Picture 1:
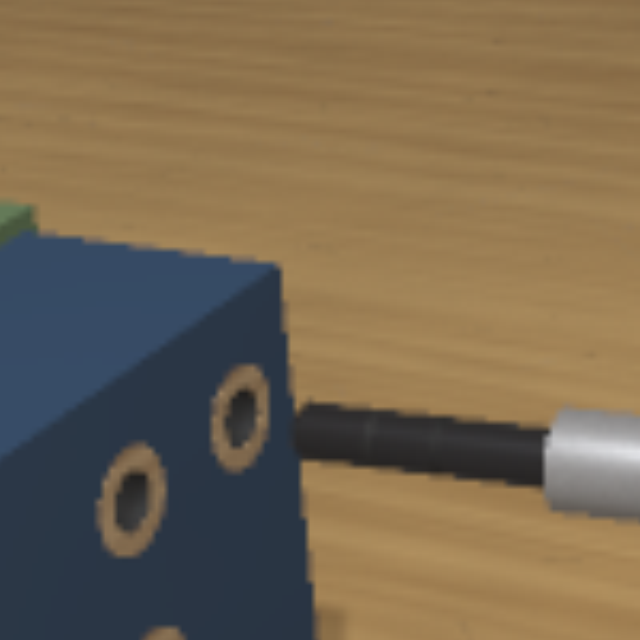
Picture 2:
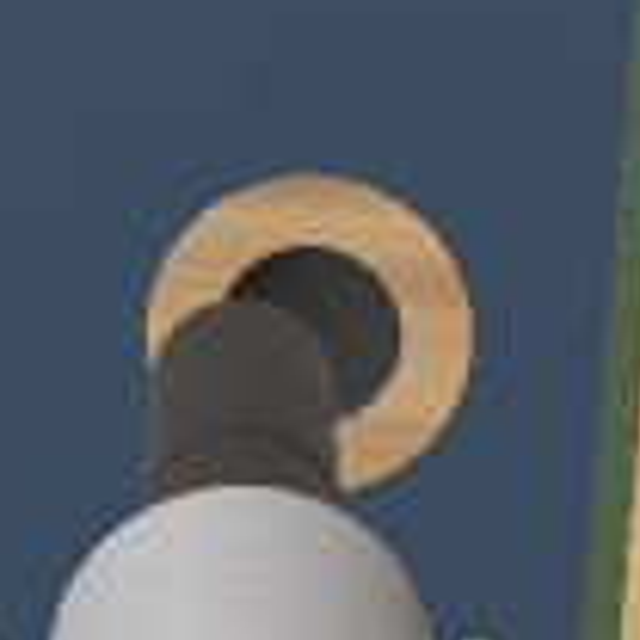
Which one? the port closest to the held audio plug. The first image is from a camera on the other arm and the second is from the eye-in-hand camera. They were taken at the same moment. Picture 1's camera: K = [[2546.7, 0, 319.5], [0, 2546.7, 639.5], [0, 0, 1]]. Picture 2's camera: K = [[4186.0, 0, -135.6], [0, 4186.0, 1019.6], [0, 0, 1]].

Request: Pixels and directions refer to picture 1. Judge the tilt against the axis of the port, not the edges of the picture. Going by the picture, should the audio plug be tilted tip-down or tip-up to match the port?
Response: tip-up
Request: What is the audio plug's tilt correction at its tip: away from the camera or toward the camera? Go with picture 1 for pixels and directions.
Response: The tip needs 4° away from the camera.
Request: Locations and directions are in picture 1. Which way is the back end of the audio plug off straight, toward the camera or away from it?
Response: Away from the camera, by 4°.
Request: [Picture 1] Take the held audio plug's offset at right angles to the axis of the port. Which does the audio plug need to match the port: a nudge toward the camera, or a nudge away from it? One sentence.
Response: It needs a nudge away from the camera.
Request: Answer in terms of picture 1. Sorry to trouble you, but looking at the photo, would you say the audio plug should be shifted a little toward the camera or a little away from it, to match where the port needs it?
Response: away
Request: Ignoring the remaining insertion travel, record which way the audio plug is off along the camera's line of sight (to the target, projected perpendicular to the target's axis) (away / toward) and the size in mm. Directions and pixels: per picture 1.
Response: Toward, 2 mm
